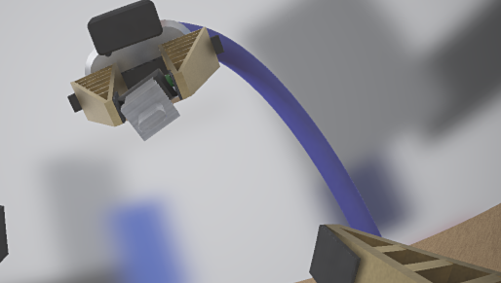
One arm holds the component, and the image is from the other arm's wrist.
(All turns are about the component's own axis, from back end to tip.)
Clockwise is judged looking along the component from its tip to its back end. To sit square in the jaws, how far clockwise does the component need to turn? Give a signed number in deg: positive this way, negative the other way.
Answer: 14
